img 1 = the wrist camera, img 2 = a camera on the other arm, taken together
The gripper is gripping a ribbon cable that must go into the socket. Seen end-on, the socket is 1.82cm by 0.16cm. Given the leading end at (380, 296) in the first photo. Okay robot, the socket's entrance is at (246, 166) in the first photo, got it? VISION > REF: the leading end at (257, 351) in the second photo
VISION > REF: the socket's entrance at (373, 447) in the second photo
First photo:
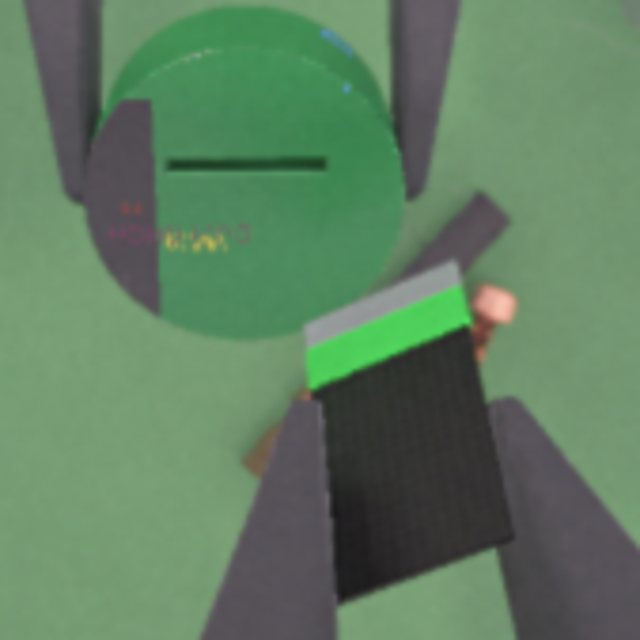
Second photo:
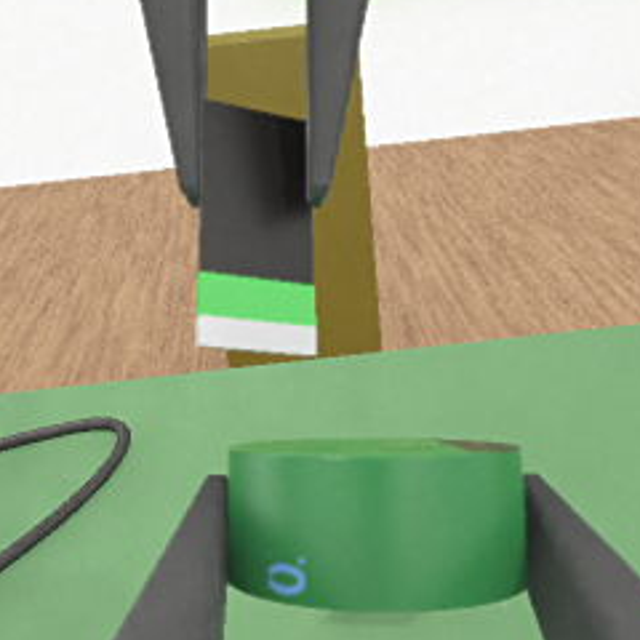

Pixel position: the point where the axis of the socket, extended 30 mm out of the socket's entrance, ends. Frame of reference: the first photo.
(241, 302)

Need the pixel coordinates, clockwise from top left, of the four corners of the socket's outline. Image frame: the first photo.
(165, 160), (326, 159), (326, 171), (166, 173)

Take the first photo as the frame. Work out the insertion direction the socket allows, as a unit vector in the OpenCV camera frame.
[-0.02, -0.34, 0.94]

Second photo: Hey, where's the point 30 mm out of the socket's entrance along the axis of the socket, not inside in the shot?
(368, 209)

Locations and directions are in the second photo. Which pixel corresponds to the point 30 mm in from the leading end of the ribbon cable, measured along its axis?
(257, 148)

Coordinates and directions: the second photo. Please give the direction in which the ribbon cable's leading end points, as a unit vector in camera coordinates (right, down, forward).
[0.01, 0.95, -0.31]

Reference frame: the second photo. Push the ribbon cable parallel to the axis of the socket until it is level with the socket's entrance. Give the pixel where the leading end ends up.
(258, 443)

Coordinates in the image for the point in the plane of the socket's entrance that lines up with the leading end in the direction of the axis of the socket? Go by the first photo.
(371, 242)

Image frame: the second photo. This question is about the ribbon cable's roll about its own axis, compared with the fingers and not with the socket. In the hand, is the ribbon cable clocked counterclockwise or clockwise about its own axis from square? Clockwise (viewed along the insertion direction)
Counterclockwise

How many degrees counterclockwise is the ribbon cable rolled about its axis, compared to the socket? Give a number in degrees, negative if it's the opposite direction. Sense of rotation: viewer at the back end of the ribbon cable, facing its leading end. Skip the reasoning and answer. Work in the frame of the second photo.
28

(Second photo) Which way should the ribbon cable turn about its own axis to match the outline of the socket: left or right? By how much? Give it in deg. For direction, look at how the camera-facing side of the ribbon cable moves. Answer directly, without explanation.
Left, 28°

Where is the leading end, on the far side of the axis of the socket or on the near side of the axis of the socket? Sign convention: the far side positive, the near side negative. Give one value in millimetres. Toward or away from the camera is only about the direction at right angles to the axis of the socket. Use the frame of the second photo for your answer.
9.3

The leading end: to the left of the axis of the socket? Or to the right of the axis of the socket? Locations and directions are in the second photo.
Left

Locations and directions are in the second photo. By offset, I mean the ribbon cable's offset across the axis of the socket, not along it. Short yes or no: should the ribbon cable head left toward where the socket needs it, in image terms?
No

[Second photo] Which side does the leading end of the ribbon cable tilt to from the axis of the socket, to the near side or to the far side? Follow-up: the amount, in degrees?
Near side, 8°

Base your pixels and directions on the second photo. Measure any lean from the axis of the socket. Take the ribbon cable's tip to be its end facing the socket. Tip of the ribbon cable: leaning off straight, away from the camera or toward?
Toward

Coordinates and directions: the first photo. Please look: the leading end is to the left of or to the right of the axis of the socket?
Right

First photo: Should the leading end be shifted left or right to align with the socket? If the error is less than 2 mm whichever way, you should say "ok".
Left
